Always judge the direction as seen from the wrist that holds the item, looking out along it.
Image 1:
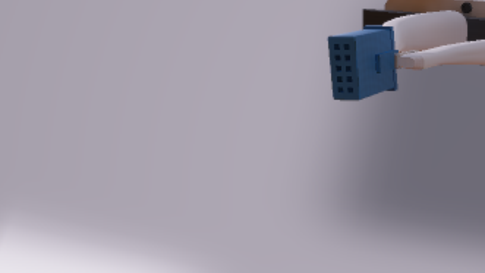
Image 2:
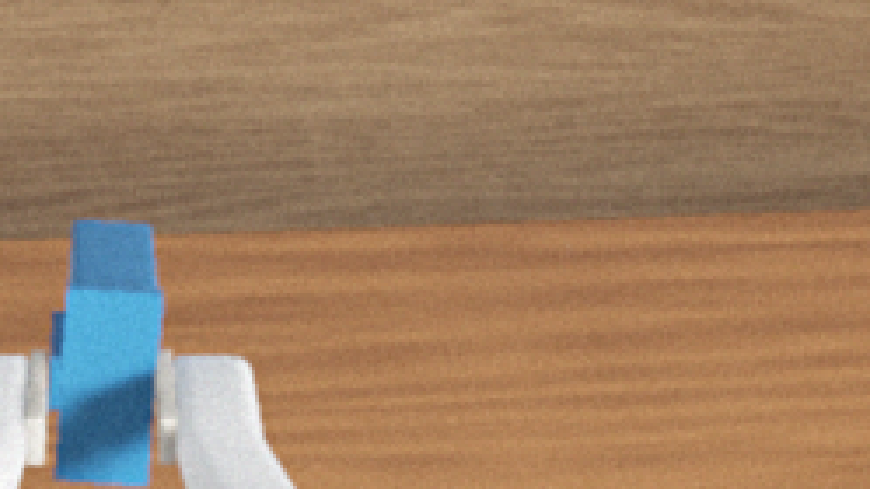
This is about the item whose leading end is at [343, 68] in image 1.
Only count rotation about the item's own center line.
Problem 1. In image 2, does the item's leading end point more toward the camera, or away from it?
away
